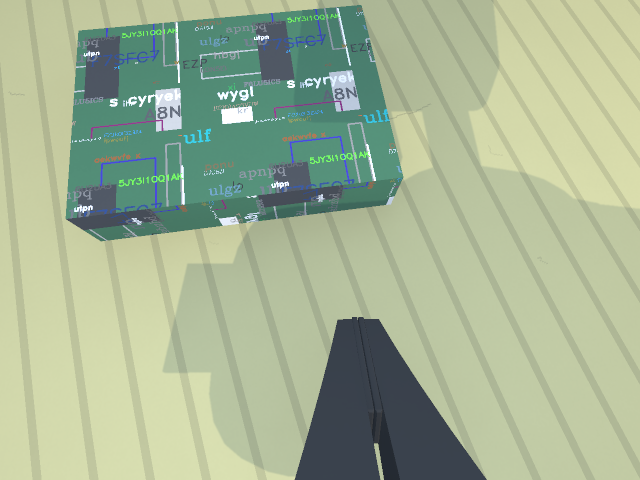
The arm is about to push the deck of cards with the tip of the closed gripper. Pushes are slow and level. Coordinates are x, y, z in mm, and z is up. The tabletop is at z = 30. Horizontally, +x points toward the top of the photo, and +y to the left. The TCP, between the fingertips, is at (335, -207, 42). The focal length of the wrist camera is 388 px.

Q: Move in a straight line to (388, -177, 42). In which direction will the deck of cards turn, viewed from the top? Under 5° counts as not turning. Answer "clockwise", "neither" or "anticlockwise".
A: neither
